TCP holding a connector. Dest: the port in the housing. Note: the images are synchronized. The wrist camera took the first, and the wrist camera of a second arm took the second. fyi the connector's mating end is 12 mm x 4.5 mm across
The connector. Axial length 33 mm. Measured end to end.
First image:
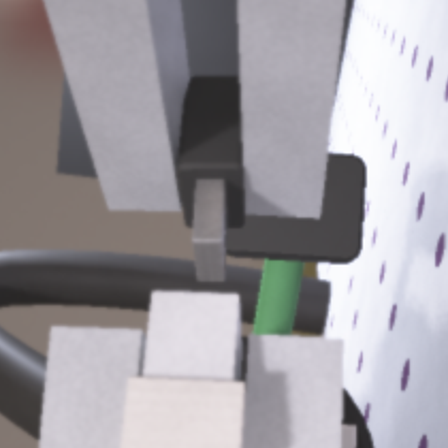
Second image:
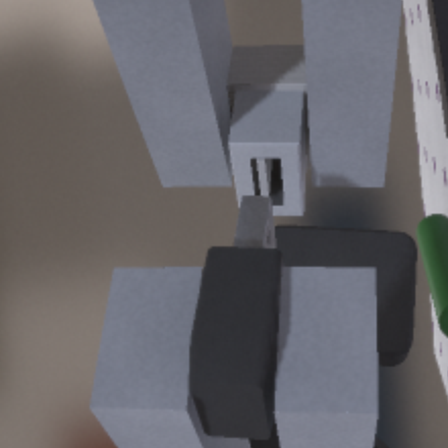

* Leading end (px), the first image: (209, 262)
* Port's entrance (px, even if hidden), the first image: (200, 320)
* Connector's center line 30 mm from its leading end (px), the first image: (217, 119)
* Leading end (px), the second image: (259, 221)
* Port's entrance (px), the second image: (267, 182)
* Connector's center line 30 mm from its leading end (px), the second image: (234, 391)
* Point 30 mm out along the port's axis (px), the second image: (254, 336)
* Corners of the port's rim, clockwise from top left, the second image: (249, 157), (280, 157), (284, 206), (256, 206)
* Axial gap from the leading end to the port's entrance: 12.5 mm
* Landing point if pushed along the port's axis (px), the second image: (265, 162)
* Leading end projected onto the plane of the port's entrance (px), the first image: (202, 335)
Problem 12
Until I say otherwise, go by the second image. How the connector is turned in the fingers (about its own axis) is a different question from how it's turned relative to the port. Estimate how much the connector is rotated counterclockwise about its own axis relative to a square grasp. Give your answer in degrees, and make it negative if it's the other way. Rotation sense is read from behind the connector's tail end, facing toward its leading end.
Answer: 0
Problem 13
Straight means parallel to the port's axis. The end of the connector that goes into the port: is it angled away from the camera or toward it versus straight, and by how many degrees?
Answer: Away from the camera, 3°
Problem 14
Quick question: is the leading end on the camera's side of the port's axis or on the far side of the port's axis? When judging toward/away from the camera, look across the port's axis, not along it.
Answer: Camera's side
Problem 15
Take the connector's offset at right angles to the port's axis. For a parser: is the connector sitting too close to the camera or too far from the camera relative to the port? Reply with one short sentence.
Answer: It is too close to the camera.
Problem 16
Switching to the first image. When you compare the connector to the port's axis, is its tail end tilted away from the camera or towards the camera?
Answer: Away
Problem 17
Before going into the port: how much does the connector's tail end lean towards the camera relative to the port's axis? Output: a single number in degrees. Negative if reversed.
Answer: -3
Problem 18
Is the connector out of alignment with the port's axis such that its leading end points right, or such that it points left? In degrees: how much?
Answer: Right, 2°
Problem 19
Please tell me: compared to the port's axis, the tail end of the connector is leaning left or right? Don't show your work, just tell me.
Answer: Left
